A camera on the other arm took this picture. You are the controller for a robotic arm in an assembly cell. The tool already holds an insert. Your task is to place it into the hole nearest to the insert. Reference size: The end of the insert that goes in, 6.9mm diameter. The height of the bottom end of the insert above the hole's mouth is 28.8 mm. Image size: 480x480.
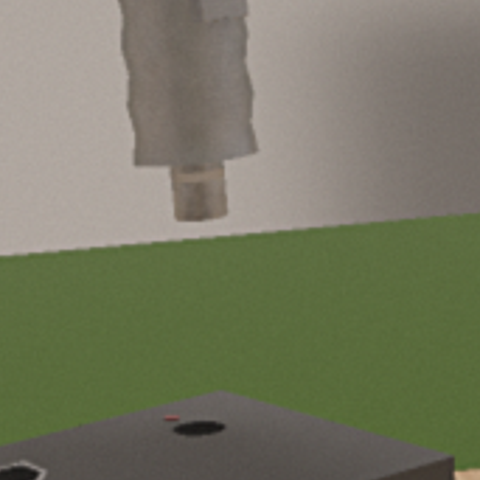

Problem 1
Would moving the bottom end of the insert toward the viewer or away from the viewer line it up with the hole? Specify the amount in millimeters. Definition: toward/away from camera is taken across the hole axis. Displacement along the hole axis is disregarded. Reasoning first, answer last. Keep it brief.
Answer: Tip at x=201, y=217, hole at x=199, y=428
Gap along the axis ≈ 28.8 mm
Pushed straight in, it lands at x=218, y=432
Its miss has a component of 5.2 px toward the viewer
Scale that way ≈ 2.12 px/mm
Offset = 5.2 / 2.12 = 2.5 mm
Final answer: away, 2.5 mm
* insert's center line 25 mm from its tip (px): x=182, y=22
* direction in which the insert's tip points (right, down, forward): [0.12, 0.98, 0.17]
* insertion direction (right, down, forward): [0.10, 0.98, 0.19]
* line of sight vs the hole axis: 74°
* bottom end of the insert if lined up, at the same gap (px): x=182, y=216
